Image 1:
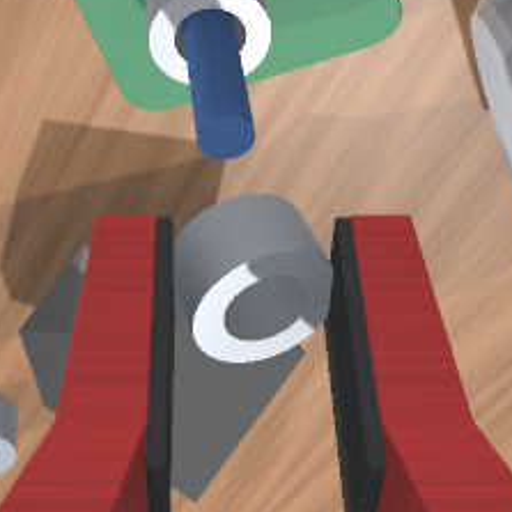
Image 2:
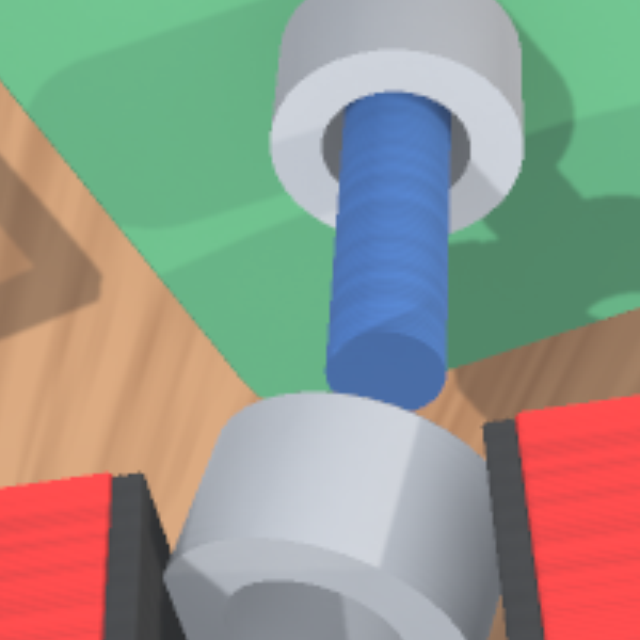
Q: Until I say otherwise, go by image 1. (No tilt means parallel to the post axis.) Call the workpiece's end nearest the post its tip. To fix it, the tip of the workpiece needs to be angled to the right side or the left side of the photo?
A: It needs to be angled to the right side.
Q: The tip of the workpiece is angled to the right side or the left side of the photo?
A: It is angled to the left side.
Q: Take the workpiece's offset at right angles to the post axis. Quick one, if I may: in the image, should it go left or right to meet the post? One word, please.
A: right
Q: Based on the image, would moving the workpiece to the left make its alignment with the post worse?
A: Yes
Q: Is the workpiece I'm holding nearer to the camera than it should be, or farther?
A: It's farther than it should be.
